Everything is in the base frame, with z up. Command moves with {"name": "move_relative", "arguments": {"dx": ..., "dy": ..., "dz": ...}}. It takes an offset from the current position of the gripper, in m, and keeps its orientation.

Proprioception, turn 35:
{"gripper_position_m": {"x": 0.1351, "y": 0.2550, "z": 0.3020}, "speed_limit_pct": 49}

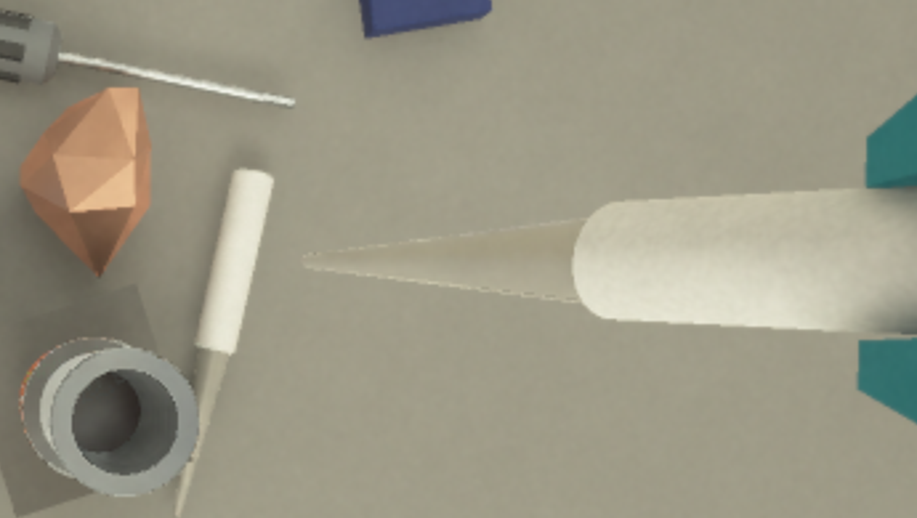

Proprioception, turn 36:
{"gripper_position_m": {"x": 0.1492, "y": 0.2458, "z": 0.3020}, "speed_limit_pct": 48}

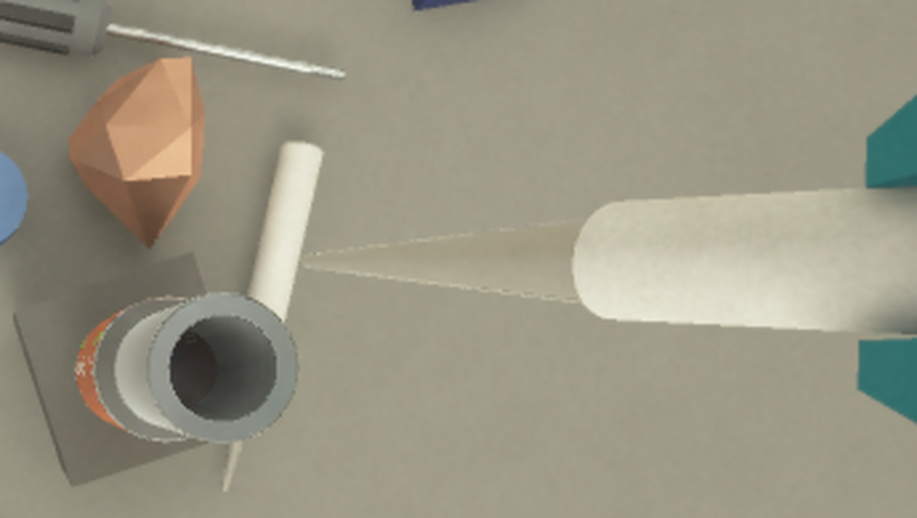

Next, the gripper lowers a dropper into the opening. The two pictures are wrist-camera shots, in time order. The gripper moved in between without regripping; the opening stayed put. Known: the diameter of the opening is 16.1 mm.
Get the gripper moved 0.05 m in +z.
{"name": "move_relative", "arguments": {"dx": 0.0000, "dy": 0.0000, "dz": 0.0500}}

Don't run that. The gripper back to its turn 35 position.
{"name": "move_relative", "arguments": {"dx": -0.0141, "dy": 0.0092, "dz": 0.0000}}
